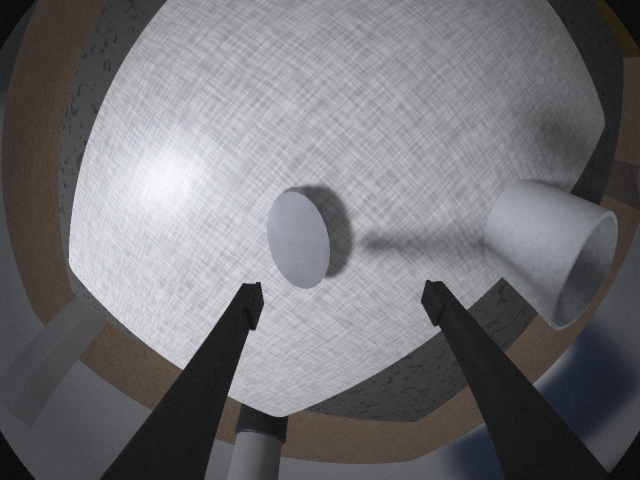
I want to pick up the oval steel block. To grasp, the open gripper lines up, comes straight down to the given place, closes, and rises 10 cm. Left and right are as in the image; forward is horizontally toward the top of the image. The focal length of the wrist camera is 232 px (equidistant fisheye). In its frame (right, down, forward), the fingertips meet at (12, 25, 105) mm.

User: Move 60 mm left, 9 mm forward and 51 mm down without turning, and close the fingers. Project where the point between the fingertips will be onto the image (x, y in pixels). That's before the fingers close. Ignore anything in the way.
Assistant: (248, 234)

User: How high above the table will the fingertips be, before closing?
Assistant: 5 mm

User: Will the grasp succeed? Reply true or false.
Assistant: false

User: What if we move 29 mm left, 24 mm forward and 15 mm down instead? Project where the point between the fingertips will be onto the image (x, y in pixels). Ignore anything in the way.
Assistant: (285, 234)

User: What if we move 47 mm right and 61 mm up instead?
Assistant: (496, 390)

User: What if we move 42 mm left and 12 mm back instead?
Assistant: (260, 311)
